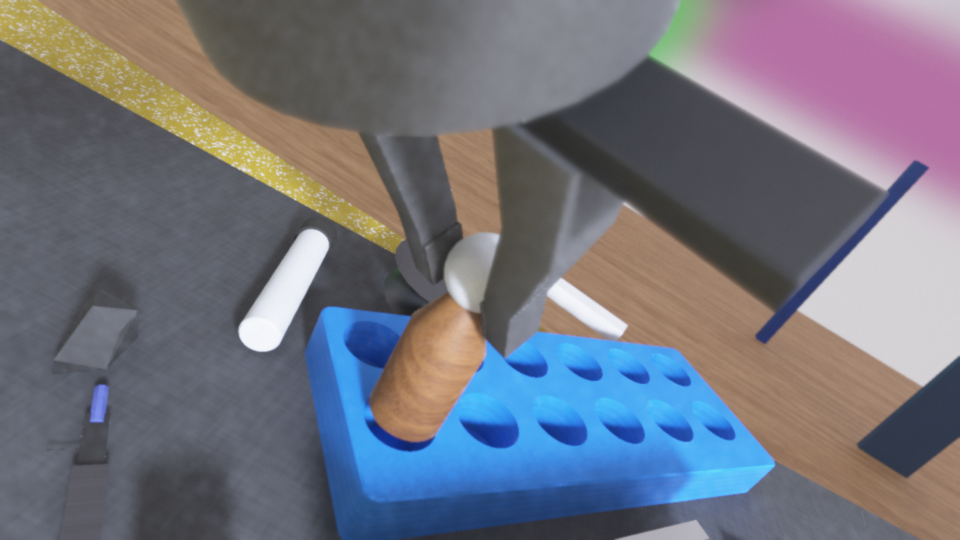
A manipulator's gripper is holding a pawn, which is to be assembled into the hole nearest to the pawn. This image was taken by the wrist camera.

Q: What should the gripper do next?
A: It's lined up and straight, so push it straight in.
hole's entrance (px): (400, 419)
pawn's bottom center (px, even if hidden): (405, 410)
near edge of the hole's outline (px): (386, 445)
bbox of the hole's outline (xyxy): [363, 390, 436, 451]
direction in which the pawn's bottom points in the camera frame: [-0.45, 0.78, 0.44]
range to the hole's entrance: 18.5 cm
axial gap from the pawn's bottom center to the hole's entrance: 4.1 mm
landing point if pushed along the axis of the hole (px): (400, 419)
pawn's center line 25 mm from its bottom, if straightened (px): (437, 355)
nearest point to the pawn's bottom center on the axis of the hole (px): (405, 410)
